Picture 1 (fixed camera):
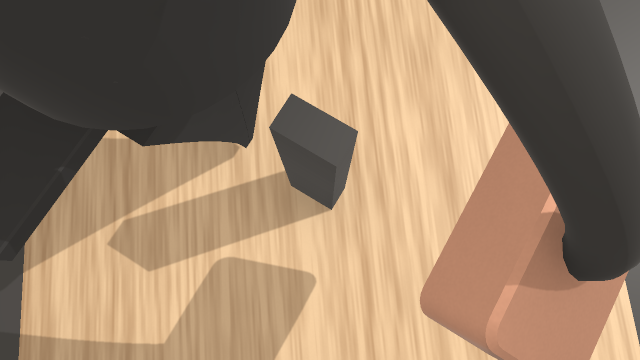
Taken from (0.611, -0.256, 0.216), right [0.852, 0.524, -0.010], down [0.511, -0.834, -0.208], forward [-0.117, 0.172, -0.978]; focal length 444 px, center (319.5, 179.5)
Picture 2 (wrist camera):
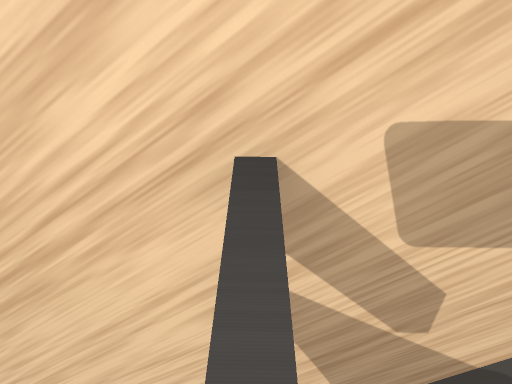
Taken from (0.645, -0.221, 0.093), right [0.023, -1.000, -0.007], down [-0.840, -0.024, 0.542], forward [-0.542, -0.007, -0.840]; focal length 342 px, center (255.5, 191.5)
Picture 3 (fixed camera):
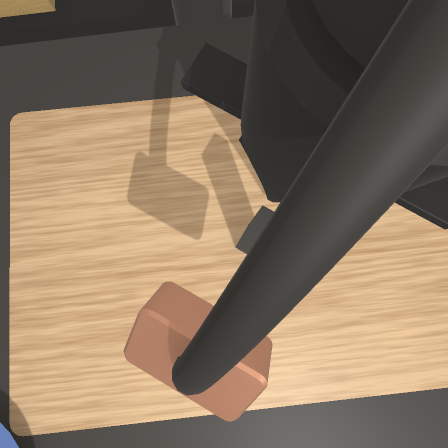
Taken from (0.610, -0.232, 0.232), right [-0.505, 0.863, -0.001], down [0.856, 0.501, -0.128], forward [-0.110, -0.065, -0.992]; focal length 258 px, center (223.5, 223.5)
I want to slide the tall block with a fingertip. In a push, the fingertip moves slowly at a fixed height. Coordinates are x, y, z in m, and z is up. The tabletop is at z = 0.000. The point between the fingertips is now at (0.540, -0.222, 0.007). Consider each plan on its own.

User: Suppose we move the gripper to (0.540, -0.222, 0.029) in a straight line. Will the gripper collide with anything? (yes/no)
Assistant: no

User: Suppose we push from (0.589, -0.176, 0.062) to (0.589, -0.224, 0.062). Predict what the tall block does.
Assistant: It starts to tip over.
